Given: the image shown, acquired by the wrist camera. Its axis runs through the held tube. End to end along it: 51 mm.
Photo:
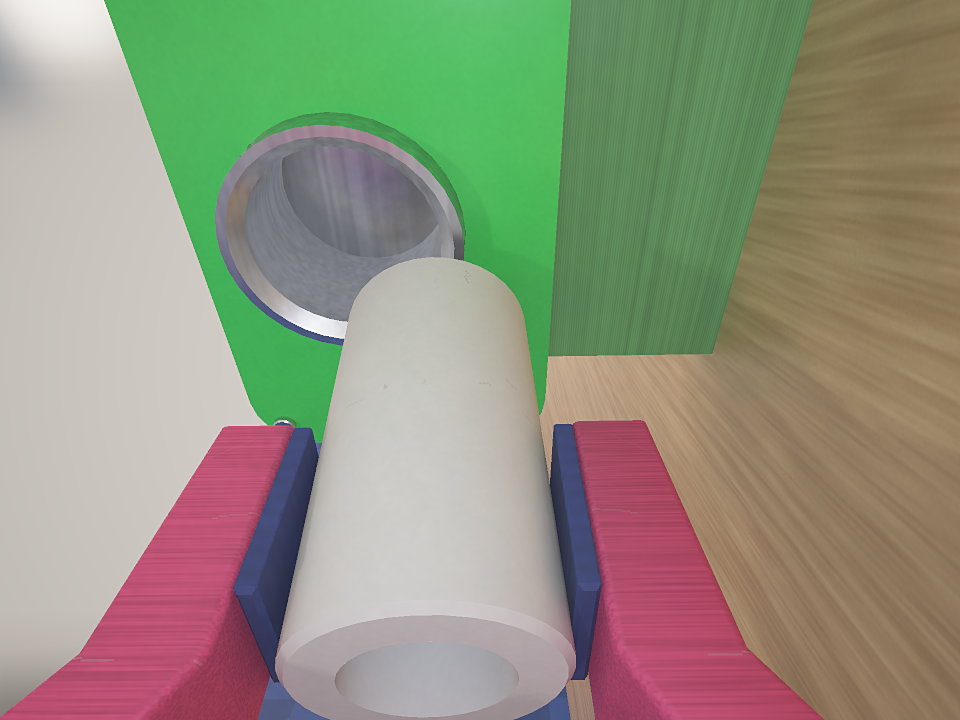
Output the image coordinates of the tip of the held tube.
(437, 333)
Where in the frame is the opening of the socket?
(341, 250)
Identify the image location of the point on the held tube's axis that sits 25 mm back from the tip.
(434, 458)
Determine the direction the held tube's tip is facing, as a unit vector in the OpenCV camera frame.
[-0.04, -0.65, 0.76]
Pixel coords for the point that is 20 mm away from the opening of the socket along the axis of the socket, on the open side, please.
(311, 331)
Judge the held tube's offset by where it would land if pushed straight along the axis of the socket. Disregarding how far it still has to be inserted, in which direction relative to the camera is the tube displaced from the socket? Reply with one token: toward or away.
away
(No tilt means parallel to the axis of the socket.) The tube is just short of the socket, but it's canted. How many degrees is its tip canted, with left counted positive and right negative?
+3°
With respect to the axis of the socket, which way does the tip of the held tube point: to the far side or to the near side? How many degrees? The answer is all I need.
1° to the near side
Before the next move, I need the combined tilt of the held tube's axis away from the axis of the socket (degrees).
3
